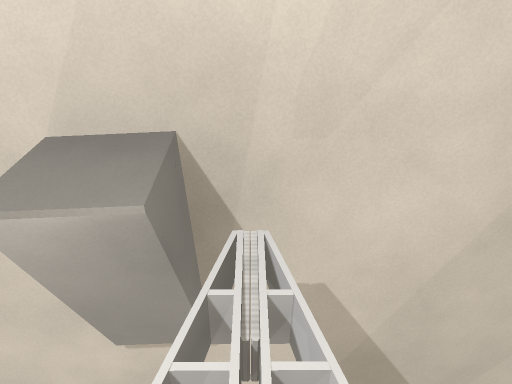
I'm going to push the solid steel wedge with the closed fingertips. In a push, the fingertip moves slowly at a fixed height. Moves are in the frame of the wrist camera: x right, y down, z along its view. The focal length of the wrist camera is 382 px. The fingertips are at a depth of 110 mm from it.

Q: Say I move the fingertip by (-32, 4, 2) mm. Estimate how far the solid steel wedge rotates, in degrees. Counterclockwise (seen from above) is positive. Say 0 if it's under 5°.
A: 0

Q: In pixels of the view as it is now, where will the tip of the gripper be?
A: (140, 261)

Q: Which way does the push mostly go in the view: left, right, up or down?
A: left

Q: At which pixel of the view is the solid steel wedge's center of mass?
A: (122, 249)

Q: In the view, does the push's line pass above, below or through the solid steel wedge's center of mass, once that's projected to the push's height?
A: Through it
